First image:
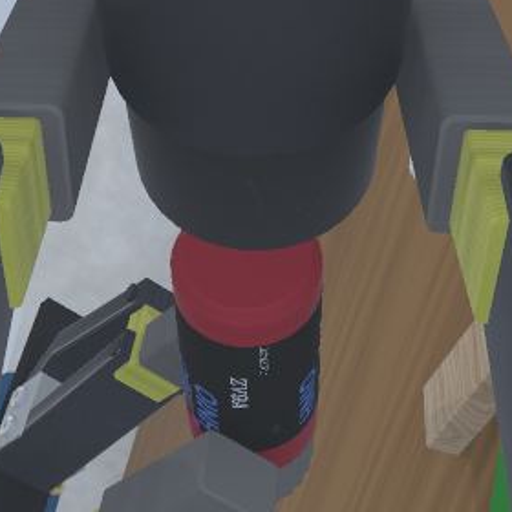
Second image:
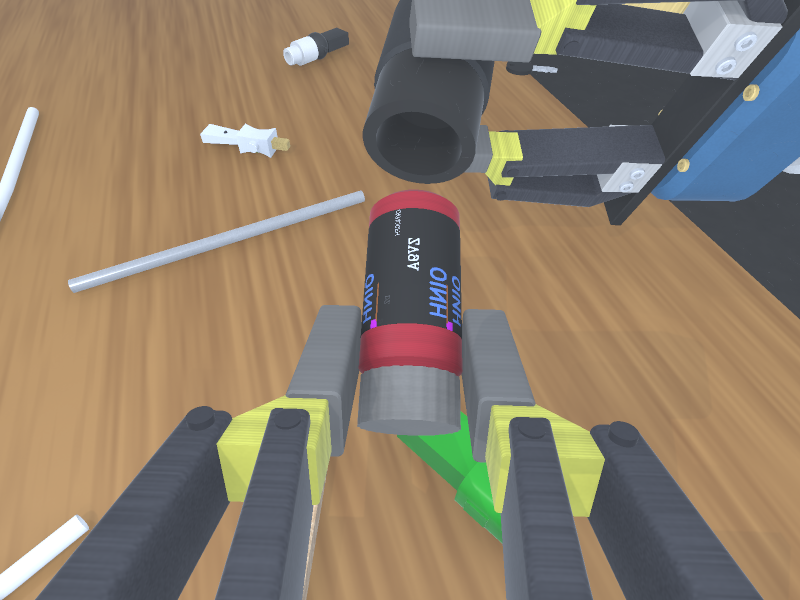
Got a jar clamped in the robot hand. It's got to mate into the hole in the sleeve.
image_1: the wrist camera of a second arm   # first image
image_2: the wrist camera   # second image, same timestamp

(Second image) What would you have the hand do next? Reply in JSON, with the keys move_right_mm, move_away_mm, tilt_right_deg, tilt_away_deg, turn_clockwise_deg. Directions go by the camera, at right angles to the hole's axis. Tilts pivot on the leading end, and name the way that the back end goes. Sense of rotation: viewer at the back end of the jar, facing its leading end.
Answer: {"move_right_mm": -3.4, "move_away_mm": 1.9, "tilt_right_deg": -9, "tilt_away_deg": -1, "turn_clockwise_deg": 0}
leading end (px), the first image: (246, 250)
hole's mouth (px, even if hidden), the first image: (255, 139)
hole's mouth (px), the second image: (418, 146)
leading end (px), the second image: (414, 212)
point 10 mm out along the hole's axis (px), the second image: (412, 170)
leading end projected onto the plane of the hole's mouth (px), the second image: (429, 144)
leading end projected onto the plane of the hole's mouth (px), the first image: (242, 158)
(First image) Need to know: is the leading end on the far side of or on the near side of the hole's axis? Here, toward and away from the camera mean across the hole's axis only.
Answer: near side
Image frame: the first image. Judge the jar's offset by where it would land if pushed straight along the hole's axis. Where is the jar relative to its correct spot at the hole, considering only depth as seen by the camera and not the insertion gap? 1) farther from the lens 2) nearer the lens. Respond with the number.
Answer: 2
